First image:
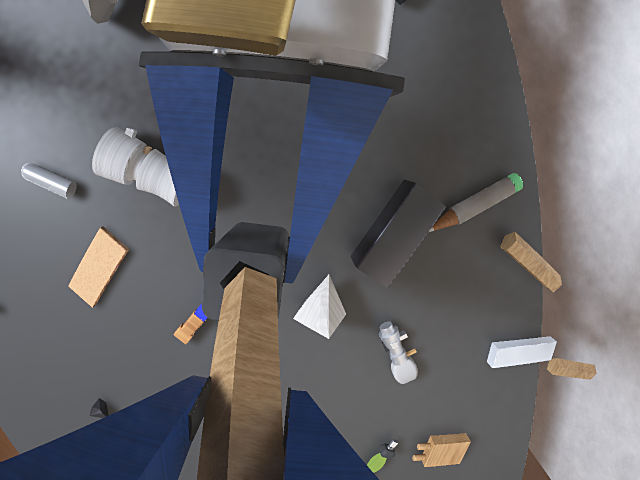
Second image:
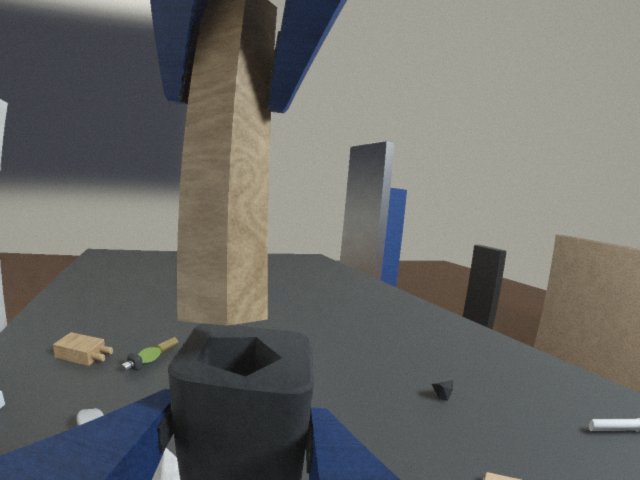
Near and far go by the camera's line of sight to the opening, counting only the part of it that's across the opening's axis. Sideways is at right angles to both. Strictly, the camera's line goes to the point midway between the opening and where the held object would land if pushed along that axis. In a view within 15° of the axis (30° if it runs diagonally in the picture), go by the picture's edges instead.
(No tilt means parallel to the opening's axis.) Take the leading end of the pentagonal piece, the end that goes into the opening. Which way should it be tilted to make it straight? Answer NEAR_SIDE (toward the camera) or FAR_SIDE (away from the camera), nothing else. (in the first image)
FAR_SIDE
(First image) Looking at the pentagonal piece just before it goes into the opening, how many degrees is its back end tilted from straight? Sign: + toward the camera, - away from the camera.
-12°
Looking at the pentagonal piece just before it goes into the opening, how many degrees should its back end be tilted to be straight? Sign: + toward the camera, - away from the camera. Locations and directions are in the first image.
+12°
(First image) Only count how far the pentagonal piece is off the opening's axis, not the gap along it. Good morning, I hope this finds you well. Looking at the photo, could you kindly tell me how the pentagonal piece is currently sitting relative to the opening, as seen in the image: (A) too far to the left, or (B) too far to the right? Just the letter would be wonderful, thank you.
B
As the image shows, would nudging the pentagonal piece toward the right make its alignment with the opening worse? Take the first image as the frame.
Yes
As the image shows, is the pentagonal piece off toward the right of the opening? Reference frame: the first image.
Yes
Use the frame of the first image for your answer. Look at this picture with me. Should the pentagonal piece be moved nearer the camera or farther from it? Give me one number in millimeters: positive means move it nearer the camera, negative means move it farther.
-2.9 mm
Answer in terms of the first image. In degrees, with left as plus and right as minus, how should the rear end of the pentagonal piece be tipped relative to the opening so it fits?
+9°
